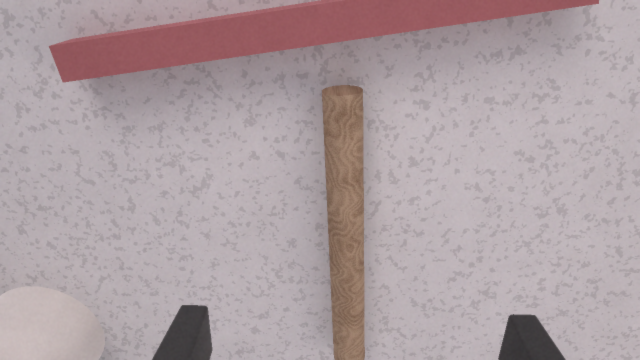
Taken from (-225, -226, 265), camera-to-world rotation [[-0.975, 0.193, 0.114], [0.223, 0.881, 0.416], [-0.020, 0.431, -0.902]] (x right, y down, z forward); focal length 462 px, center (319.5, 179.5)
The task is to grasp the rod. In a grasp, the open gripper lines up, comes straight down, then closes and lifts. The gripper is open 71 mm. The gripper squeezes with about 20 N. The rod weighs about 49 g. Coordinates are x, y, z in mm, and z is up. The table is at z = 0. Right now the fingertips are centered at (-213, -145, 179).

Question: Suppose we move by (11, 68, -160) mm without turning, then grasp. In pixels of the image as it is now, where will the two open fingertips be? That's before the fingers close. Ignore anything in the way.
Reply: (289, 226) and (404, 229)

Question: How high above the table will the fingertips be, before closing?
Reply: 19 mm

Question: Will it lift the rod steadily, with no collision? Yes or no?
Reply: No

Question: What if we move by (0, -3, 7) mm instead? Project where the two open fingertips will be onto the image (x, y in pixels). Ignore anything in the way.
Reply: (198, 341) and (512, 350)

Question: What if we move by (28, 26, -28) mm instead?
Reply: (176, 340) and (393, 346)

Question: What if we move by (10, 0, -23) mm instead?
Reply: (194, 276) and (439, 283)

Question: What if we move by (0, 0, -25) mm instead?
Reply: (230, 267) and (473, 273)
